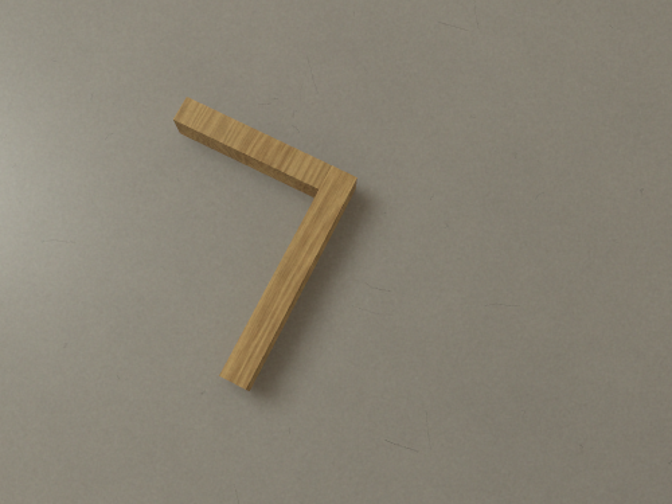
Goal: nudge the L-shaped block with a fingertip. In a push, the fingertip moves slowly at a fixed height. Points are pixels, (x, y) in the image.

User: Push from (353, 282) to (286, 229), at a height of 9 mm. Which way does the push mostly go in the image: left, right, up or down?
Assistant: left

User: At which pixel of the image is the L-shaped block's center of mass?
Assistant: (275, 223)

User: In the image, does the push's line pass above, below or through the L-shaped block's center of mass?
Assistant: Through it

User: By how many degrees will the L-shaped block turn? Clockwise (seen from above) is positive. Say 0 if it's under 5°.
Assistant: 0
